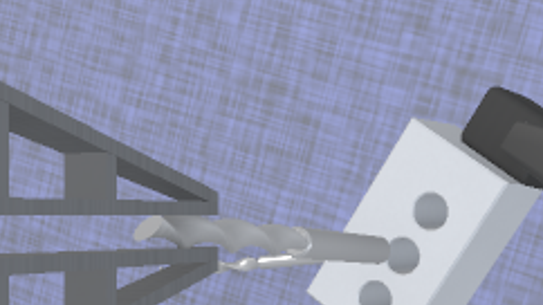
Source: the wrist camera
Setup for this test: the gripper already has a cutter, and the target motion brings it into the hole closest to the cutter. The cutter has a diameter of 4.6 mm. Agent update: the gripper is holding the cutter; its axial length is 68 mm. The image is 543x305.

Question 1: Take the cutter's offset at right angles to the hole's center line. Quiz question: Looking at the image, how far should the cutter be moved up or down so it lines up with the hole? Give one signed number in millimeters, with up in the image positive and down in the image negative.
-1.3 mm
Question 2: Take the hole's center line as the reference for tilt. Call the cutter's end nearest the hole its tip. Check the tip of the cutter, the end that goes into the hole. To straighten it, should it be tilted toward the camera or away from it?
Toward the camera
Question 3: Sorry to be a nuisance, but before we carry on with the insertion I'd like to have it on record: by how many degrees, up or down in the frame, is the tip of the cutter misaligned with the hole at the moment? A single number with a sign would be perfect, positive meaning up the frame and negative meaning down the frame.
-4°
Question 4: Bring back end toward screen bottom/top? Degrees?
Toward screen bottom, 4°
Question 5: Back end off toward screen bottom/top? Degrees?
Toward screen top, 4°
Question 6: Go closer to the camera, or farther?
Closer.
